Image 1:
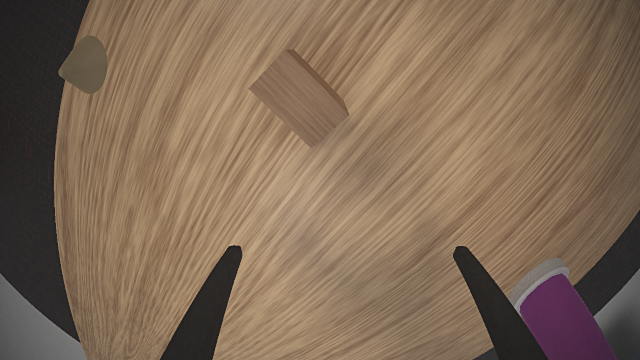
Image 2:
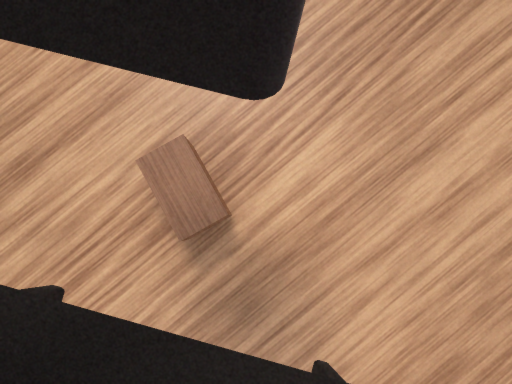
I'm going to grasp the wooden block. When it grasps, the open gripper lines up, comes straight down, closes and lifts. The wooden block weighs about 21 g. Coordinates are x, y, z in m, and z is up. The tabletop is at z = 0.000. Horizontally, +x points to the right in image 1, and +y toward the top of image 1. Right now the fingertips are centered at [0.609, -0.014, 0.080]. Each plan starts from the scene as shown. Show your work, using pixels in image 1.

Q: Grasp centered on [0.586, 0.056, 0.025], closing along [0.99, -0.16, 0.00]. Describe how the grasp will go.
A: Open fingertips: [211, 45] and [389, 68]
Their height above the table: 0.025 m
Way in: clear.
The fingers overlap it by 0.009 m from their tips.
They meet a corner or a slope.
That's too steep for friction to hold.
Answer: It slips out as the fingers close.

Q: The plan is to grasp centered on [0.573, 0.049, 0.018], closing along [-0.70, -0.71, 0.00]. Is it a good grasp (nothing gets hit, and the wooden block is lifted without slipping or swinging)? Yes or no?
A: Open fingertips: [223, 126] and [335, 4]
Their height above the table: 0.018 m
Way in: clear.
The fingers overlap it by 0.016 m from their tips.
Width at the pads: 0.023 m
Once gripped, the pads press on it head-on.
Weight: about 21 g
Center of mass: [301, 94], 0.020 m horizontally from the middle of where it's gripped
The pads can hold that.
Answer: Yes
